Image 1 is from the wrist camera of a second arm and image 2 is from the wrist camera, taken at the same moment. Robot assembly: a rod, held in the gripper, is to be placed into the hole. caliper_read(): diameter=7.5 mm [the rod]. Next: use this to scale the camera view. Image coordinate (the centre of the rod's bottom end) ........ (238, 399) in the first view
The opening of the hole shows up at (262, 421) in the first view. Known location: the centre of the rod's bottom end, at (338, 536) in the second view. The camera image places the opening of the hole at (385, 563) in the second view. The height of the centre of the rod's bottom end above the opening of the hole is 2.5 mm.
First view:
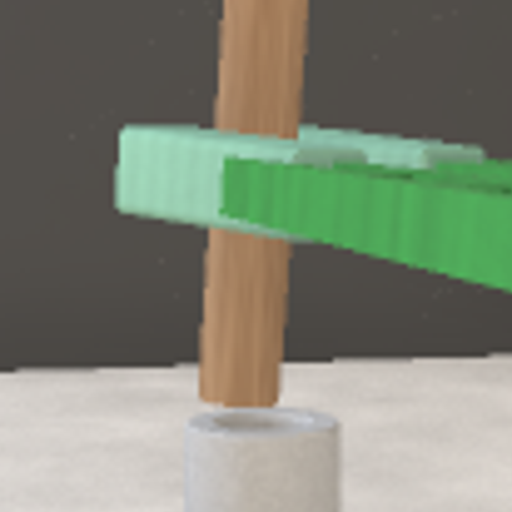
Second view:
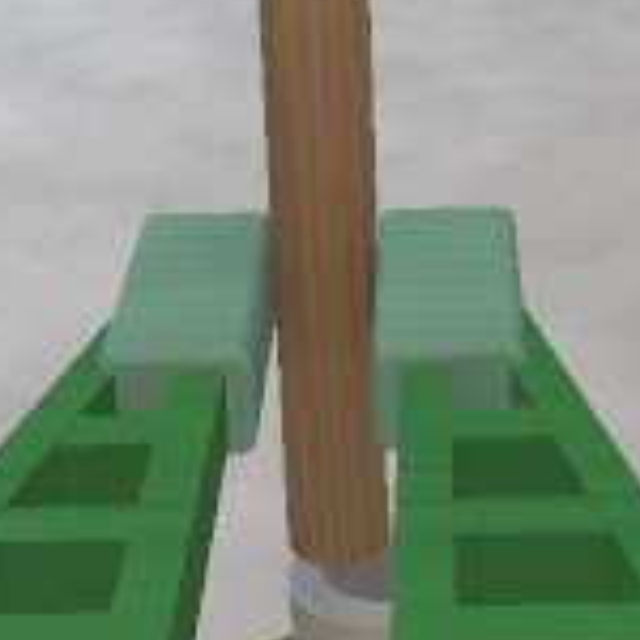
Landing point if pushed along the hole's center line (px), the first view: (238, 426)
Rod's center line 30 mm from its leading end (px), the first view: (261, 72)
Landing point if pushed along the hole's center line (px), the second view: (341, 565)

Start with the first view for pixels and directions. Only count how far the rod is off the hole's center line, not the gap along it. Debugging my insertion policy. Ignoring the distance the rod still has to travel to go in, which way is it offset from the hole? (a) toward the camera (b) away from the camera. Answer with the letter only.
a
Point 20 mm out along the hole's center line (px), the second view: (366, 317)
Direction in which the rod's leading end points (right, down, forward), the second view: [0.03, 0.95, 0.31]
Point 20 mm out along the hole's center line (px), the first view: (261, 208)

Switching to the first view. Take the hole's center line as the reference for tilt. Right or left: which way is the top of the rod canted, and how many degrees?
Right, 4 degrees

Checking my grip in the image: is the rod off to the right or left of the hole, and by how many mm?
Left, 2.3 mm

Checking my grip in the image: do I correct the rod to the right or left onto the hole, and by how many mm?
Right, 2.3 mm
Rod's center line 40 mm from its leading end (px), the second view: (315, 32)
